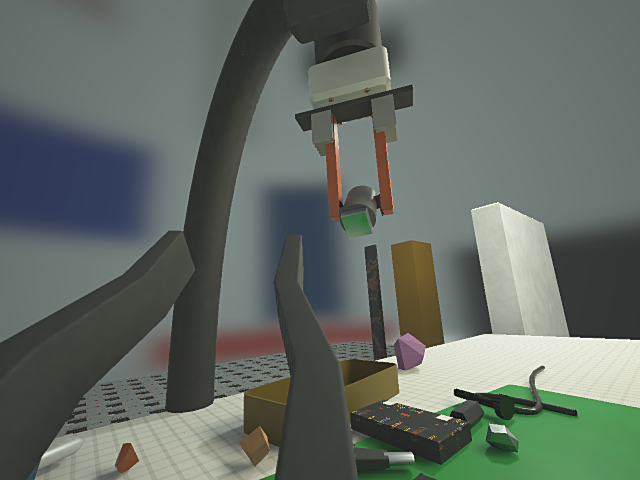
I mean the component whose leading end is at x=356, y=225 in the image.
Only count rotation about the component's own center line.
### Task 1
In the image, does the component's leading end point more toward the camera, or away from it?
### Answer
toward
